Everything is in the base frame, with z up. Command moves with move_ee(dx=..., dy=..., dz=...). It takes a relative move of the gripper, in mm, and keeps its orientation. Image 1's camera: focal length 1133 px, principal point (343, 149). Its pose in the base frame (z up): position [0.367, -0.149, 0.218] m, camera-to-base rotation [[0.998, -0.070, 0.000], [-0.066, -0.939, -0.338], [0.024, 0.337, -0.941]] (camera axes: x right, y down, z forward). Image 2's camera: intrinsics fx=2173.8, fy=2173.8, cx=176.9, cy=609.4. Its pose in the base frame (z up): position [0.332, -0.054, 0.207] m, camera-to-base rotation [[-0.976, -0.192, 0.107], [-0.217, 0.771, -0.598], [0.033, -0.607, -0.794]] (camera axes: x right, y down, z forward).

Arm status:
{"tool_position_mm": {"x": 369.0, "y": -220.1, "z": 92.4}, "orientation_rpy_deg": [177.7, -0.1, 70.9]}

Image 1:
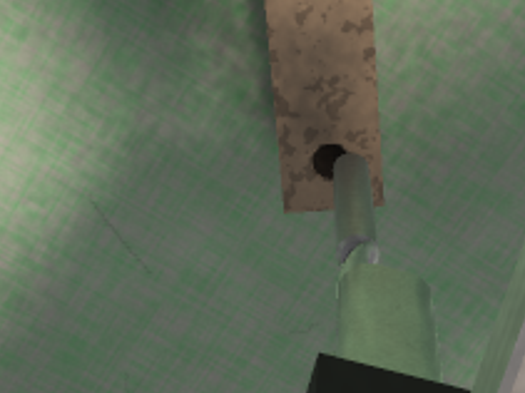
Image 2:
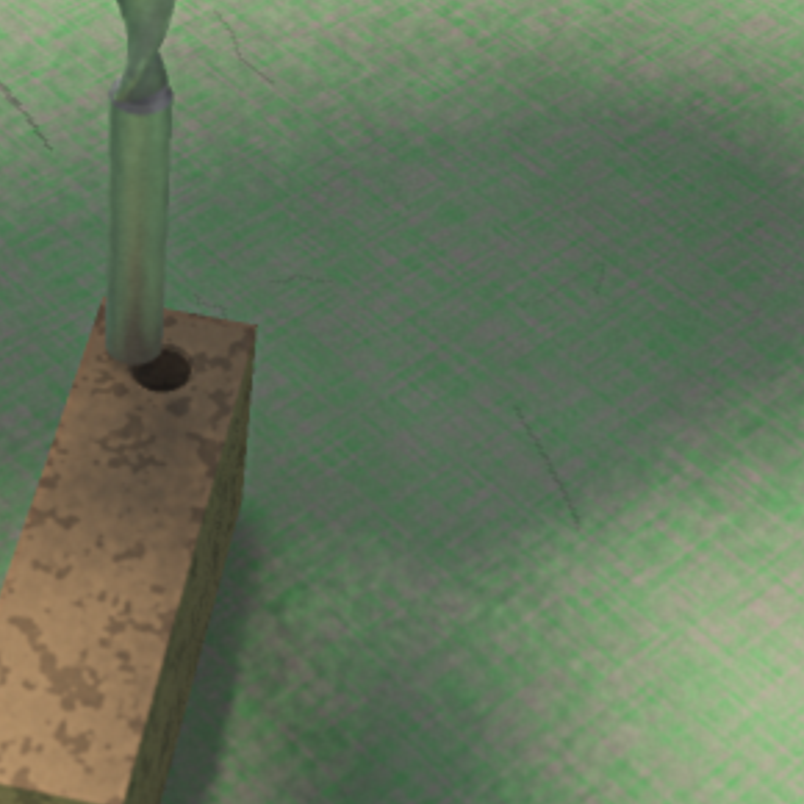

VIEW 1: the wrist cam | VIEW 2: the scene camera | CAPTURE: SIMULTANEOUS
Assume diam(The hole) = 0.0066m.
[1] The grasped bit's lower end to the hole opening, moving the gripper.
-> move_ee(dx=-3.4, dy=1.0, dz=-1.3)

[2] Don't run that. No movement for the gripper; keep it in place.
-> move_ee(dx=0.0, dy=0.0, dz=0.0)

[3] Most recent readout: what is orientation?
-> [177.7, -0.1, 70.9]
